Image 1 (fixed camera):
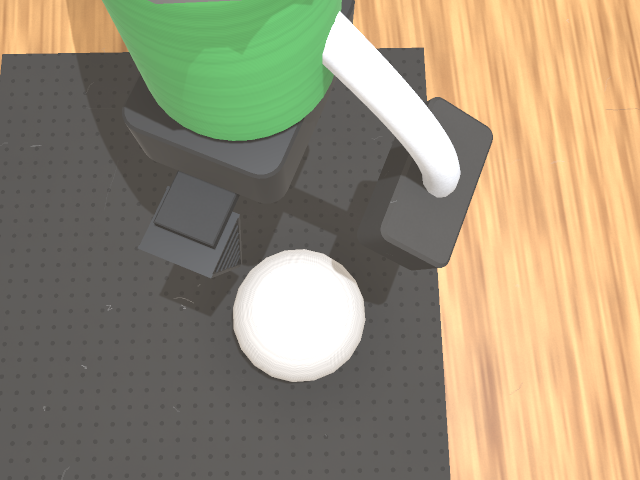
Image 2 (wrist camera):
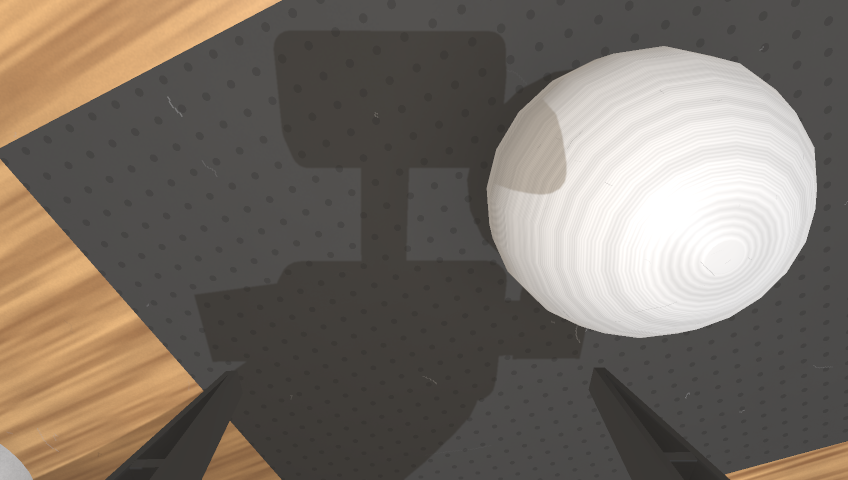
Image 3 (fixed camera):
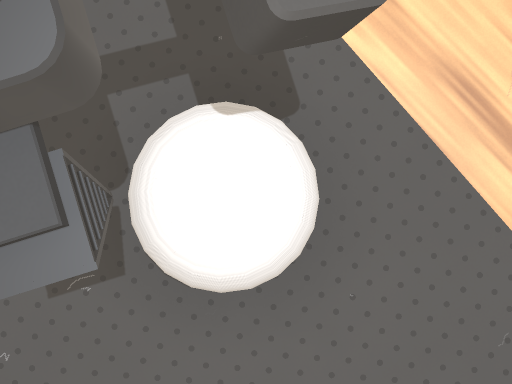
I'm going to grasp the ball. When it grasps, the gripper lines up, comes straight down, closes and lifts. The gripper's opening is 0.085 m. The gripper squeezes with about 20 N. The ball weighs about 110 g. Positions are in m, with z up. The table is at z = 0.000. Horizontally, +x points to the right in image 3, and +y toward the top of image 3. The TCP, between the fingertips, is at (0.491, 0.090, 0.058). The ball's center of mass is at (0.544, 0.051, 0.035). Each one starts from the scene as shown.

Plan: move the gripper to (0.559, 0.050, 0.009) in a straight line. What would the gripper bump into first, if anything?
The ball

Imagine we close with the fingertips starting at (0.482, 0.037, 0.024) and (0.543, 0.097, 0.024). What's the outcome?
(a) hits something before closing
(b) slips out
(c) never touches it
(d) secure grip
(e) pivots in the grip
b

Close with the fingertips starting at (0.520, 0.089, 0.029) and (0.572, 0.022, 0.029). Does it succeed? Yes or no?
Yes

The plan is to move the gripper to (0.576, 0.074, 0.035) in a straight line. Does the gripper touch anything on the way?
Yes.

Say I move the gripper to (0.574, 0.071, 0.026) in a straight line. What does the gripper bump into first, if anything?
The ball

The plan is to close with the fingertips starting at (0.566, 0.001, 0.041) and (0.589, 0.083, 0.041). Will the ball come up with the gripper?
No

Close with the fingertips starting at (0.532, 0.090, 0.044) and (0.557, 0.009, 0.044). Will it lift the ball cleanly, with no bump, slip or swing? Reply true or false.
true
